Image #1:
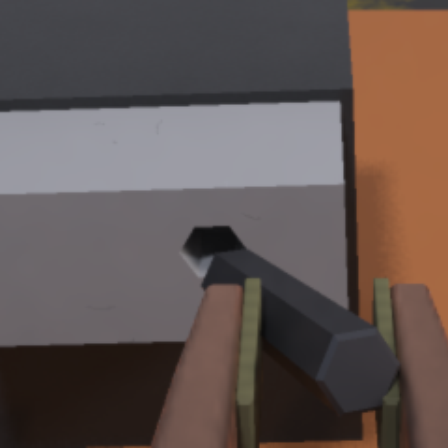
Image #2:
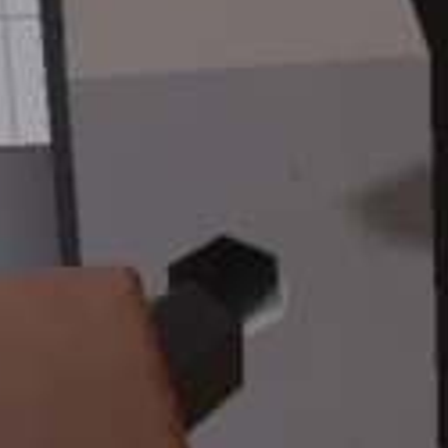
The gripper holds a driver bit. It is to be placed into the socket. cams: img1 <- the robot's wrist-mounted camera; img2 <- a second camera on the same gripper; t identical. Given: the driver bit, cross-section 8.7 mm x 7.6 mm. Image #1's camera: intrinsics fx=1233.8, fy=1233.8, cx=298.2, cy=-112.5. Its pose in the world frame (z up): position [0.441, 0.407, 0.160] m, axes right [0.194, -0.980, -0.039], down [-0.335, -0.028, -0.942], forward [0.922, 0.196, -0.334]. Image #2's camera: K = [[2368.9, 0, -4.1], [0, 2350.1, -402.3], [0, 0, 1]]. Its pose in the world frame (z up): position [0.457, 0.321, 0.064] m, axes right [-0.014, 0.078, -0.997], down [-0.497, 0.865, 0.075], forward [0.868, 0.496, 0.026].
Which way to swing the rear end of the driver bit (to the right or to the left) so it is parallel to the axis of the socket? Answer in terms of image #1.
Left

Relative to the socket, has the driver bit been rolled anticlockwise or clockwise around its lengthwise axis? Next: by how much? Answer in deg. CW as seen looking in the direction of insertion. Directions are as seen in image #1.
Clockwise, 2°

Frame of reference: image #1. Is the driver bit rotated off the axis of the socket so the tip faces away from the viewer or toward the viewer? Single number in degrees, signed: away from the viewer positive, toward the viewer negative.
28

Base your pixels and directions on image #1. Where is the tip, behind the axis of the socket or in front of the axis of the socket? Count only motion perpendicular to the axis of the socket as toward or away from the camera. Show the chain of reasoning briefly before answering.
Image #1: tip at (232, 279), socket at (213, 251)
Image #2: tip at (193, 342), socket at (226, 290)
Let g be the gap along the axis, d the offset away from image #1's camera, and s the offset to the right in image #1
s ≈ 2.9 mm
In image #1 it looks 3.2 mm out along the axis: 0.59 g + 0.81 d - 0.01 s = 3.2
In image #2 it looks -2.7 mm across the axis (right is positive): 0.97 d + 0.23 s = -2.7
Solving: g = 10.2 mm, d = -3.5 mm
Answer: In front
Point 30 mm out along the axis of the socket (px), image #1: (195, 410)
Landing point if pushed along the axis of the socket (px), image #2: (182, 253)
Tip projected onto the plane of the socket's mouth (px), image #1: (236, 232)

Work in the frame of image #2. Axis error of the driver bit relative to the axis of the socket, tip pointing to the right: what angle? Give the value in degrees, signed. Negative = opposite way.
23

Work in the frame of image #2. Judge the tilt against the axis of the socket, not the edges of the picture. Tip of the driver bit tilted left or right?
Right
